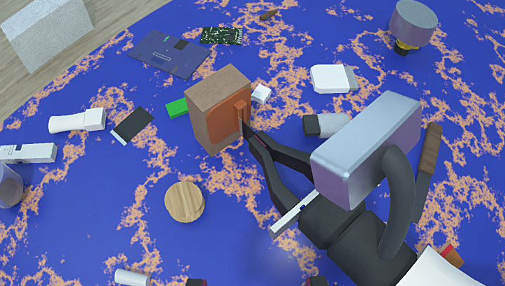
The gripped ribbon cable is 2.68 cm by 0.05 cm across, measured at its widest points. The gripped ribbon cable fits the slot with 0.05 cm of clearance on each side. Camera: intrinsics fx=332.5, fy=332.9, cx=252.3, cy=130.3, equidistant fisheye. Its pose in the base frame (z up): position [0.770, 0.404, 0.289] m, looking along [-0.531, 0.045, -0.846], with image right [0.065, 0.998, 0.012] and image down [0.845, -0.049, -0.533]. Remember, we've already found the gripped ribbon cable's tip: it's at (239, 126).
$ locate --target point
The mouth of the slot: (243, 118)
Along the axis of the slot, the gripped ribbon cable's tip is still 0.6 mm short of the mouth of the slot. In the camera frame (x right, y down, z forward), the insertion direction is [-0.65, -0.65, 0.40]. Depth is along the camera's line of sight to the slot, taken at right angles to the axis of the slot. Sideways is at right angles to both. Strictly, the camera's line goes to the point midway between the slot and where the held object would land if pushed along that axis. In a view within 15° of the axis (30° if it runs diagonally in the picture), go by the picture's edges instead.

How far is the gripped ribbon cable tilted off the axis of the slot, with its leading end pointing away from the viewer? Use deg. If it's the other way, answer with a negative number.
1.3
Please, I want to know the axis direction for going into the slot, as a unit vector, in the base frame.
[-0.80, -0.59, 0.00]
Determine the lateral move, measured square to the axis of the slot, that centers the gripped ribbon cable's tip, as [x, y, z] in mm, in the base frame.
[-2.8, 3.8, 6.6]
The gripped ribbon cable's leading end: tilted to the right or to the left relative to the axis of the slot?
Left
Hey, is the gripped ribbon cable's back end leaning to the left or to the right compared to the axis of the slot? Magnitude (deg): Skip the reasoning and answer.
2.1° right
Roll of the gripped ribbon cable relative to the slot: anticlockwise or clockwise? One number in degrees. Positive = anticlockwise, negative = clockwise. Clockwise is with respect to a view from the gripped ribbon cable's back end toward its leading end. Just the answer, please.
0.7
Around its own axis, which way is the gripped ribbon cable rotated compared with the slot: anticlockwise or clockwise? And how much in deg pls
0.7° anticlockwise
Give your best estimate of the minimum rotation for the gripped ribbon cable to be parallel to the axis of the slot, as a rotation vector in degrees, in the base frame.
[-1, 2, -1]
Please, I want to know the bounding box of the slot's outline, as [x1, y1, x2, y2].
[242, 109, 243, 127]
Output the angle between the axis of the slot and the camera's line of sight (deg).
63.8
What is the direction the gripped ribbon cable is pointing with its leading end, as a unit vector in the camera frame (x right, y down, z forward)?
[-0.66, -0.62, 0.42]
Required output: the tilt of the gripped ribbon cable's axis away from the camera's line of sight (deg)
63.0
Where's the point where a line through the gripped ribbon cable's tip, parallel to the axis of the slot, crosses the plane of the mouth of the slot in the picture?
(239, 125)
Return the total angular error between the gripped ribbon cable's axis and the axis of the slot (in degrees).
2.4
